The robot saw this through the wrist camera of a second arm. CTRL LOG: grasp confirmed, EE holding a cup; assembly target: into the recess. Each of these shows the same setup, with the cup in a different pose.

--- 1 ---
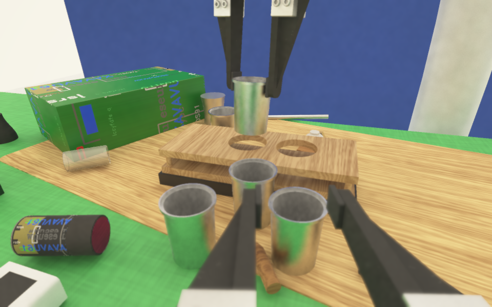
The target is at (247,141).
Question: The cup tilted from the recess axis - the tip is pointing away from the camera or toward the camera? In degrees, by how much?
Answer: Toward, 4°
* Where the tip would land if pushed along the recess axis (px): (250,145)
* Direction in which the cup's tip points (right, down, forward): [-0.04, 0.92, 0.40]

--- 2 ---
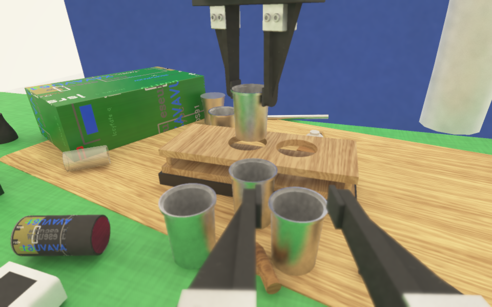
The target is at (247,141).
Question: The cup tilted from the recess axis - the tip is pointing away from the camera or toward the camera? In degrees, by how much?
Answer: 0°
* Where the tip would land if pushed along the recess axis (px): (251,141)
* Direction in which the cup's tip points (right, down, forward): [0.02, 0.89, 0.46]

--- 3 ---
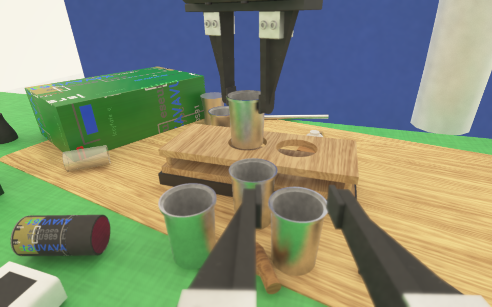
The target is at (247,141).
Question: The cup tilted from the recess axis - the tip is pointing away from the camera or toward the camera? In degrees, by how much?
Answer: 0°
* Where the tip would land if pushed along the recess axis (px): (247,143)
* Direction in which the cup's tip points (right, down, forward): [0.02, 0.89, 0.46]

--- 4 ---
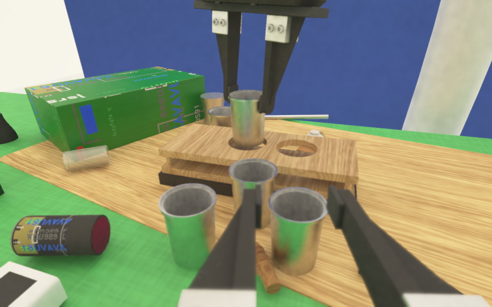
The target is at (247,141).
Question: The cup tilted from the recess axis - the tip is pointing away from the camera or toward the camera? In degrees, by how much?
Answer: 0°
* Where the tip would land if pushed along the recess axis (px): (248,140)
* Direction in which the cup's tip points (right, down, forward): [0.01, 0.89, 0.46]

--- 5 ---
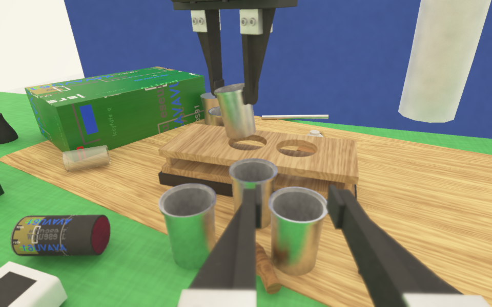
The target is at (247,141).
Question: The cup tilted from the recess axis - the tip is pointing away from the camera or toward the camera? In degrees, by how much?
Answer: Toward, 3°
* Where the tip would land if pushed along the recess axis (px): (241,136)
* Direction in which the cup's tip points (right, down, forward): [0.18, 0.90, 0.41]

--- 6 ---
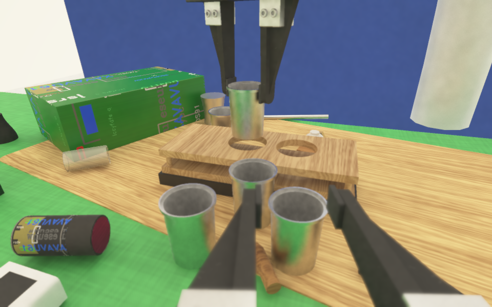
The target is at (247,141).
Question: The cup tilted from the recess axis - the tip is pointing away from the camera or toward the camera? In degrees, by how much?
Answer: 0°
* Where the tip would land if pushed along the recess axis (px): (247,141)
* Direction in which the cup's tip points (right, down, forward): [0.02, 0.89, 0.46]

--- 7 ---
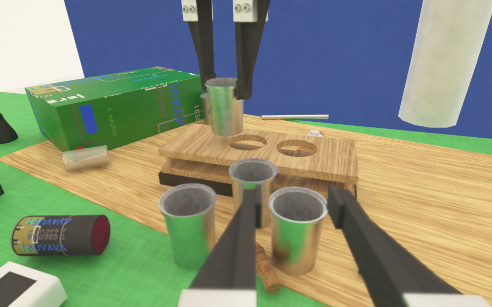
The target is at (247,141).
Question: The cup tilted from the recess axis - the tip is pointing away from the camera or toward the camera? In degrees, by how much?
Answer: 0°
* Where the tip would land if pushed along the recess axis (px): (227,141)
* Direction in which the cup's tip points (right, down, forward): [0.01, 0.89, 0.46]

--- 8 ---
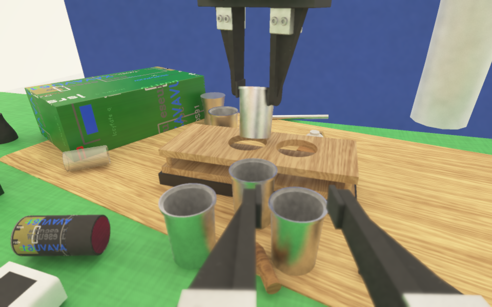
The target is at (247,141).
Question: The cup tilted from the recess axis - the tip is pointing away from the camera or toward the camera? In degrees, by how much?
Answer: Toward, 16°
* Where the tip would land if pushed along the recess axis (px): (254,141)
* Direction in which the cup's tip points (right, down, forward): [-0.04, 0.98, 0.20]
